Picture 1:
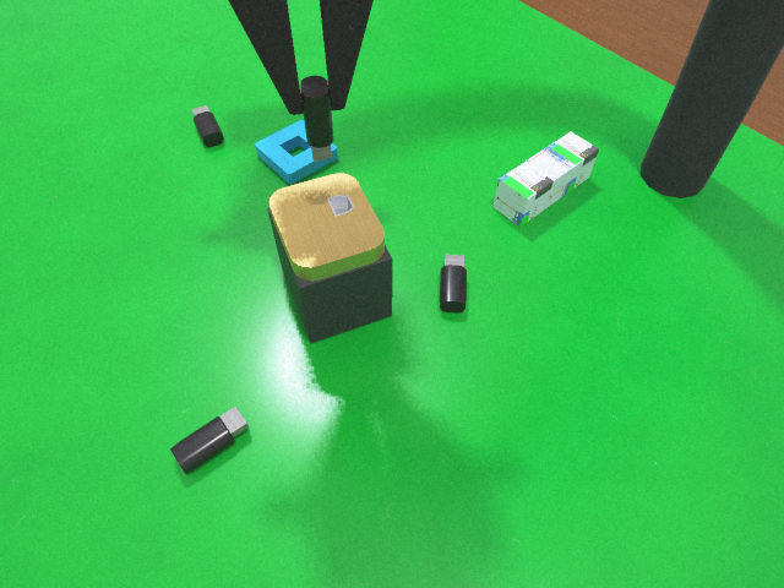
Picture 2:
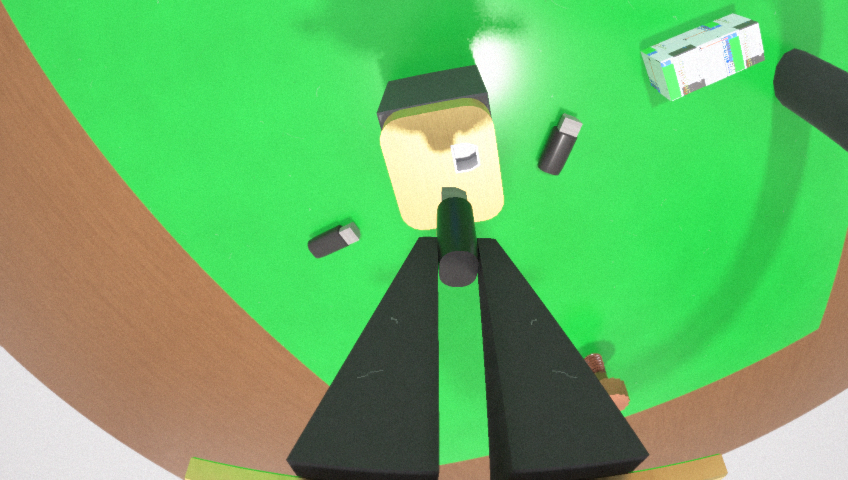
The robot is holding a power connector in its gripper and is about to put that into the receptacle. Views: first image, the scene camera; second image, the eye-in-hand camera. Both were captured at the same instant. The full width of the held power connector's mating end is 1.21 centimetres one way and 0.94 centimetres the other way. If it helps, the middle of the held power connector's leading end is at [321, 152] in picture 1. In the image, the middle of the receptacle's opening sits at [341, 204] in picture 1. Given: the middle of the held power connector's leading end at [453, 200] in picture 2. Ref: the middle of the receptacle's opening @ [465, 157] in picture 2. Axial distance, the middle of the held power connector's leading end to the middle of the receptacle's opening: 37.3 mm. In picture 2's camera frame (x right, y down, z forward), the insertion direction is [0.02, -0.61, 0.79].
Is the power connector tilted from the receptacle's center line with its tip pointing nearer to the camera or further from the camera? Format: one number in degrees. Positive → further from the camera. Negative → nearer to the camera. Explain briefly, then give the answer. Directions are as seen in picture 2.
If it were straight, the power connector would be seen about 32° from end-on
It's seen about 34° from end-on
Its tail end leans 34 - 32 = 2° further from the camera, so its tip points nearer to the camera
Answer: -2

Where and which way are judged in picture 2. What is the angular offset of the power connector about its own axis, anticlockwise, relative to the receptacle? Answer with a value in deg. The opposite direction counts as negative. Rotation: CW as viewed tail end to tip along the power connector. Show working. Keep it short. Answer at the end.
Across its tip, its midline runs from [440, 200] to [465, 200]
Matched to the receptacle, that would run from [441, 202] to [465, 198]
So it's rolled about 13° clockwise
Answer: -13

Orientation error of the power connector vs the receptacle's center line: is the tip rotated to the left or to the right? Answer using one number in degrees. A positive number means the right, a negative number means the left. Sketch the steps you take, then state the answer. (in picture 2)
Tip at [453, 200]
30 mm back along its center line: [457, 252]
If it were straight, that would be at [456, 250]
The difference has a component of 0.5 px to the right
At about 3.11 px/mm, that's 0.5 / 3.11 = 0.2 mm
Its tail end leans asin(0.2 / 30) = 0° that way
Answer: 0

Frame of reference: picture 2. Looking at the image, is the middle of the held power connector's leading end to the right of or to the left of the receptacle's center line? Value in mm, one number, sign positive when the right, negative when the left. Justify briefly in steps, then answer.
Tip at [453, 200], receptacle at [465, 157]
Gap along the axis ≈ 37.3 mm
Pushed straight in, it lands at [450, 156]
Its miss has a component of 15.7 px to the left
Scale that way ≈ 2.2 px/mm
Offset = 15.7 / 2.2 = 7.1 mm
Answer: -7.1

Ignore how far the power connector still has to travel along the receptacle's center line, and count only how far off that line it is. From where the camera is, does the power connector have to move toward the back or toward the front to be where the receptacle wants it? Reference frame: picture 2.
back
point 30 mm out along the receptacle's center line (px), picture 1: [337, 162]
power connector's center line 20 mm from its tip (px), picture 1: [318, 119]
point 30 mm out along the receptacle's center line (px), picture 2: [470, 190]
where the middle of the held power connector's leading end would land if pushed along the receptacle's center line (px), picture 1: [328, 206]

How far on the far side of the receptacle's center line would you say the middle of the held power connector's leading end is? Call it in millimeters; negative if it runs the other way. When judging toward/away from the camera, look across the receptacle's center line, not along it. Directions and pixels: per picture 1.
-0.3
